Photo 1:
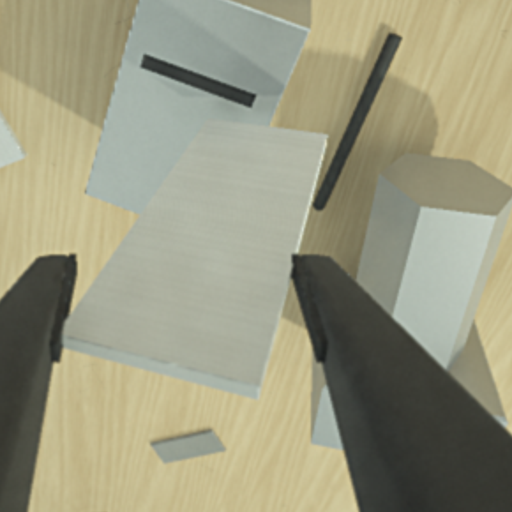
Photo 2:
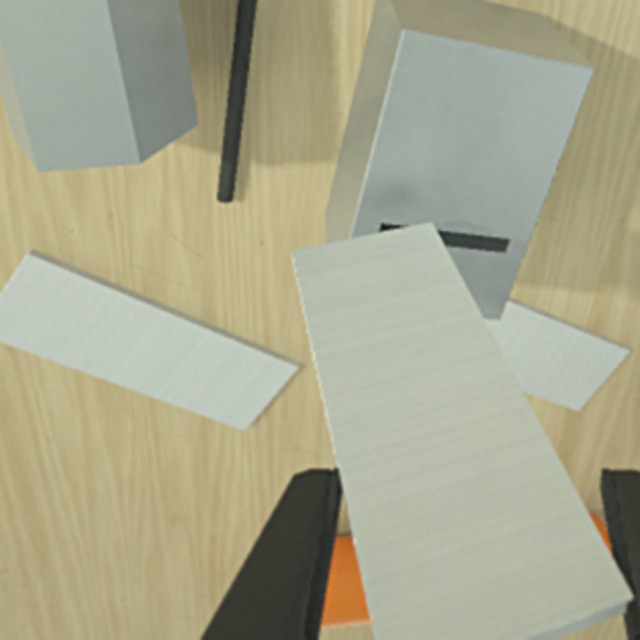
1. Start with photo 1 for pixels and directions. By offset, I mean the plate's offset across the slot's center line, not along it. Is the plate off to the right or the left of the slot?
It's off to the right.
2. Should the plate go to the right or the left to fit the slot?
It should go to the left.
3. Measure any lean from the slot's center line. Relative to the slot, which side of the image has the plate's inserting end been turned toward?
Right
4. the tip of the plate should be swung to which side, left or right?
left
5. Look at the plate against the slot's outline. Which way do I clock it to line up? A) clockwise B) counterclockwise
A
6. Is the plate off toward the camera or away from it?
away
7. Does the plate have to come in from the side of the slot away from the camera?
Yes
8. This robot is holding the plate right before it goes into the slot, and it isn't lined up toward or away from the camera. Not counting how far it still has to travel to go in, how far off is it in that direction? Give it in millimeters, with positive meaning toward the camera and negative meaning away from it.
-4.6 mm
